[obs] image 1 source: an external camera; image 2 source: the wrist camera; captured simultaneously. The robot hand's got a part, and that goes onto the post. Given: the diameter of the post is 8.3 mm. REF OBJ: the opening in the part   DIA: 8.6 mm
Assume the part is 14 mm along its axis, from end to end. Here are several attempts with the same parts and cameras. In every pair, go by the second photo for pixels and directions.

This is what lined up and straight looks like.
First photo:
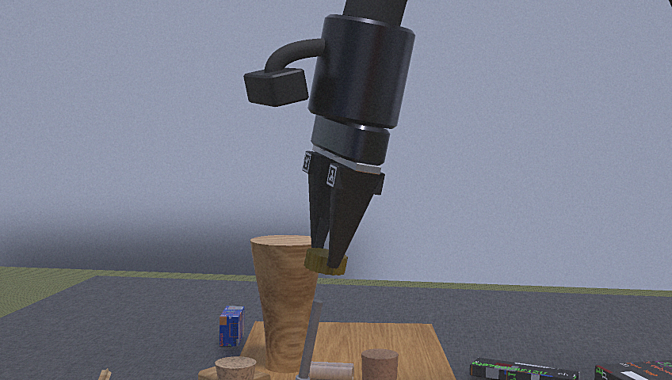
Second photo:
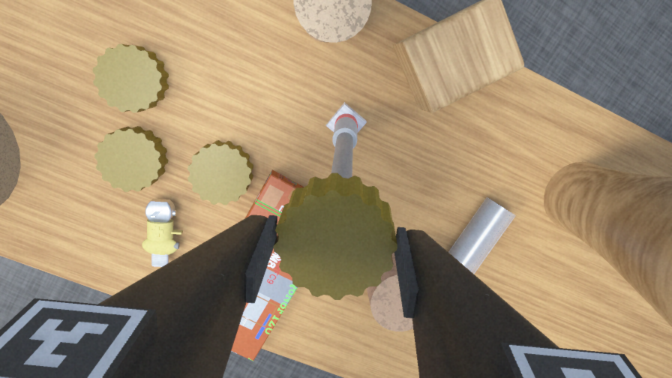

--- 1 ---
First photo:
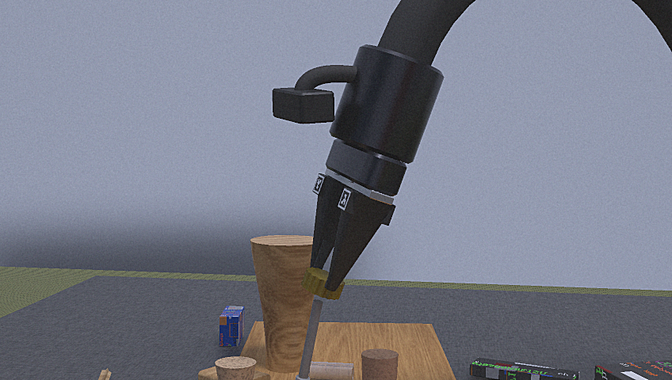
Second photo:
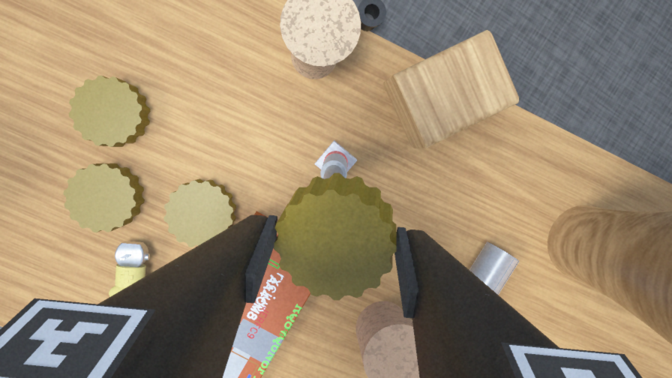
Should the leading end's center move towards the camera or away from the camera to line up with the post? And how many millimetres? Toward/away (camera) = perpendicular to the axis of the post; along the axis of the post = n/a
Towards, 1.6 mm
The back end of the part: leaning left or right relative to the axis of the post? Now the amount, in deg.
Left, 4 degrees
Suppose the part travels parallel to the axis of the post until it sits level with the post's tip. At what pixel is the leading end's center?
x=339, y=219
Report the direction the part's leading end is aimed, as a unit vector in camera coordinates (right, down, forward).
[0.12, -0.36, 0.93]

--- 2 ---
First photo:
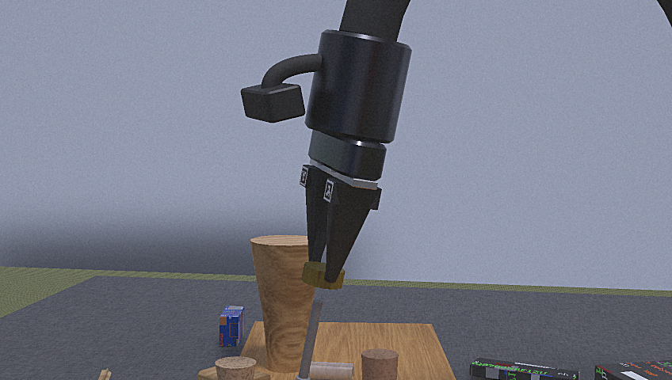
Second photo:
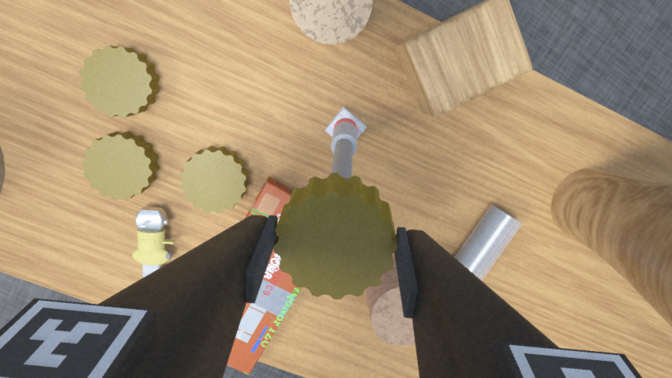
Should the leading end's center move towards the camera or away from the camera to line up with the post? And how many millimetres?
0.0 mm
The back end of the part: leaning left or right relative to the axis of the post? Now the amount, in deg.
0 degrees
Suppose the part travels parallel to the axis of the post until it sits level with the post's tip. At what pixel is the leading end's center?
x=338, y=205
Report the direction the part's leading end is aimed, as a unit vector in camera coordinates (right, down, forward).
[0.04, -0.38, 0.92]

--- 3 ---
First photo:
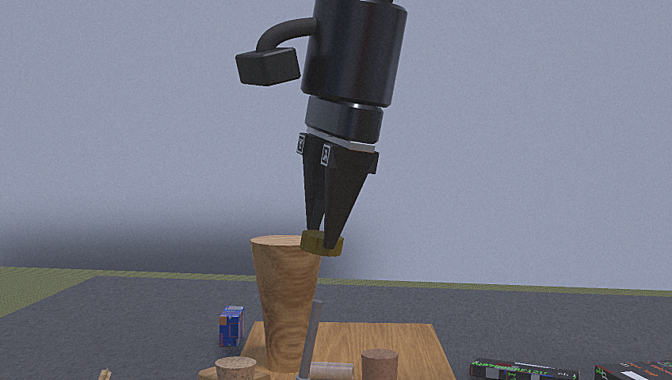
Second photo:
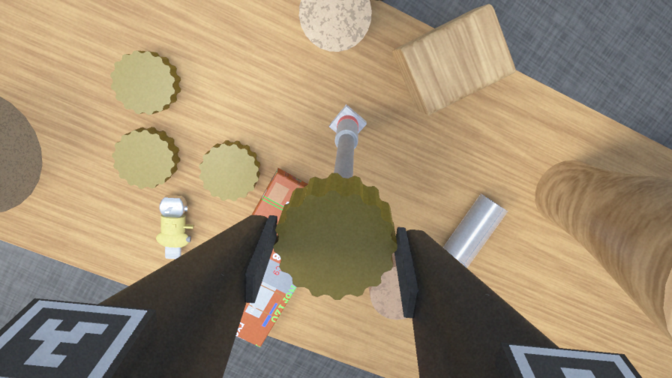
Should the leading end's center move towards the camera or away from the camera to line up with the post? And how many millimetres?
Away, 6.6 mm
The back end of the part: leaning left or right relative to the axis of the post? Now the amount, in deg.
0 degrees
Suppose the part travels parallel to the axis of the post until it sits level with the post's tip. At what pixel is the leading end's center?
x=342, y=175
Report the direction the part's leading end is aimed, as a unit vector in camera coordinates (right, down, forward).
[0.04, -0.37, 0.93]
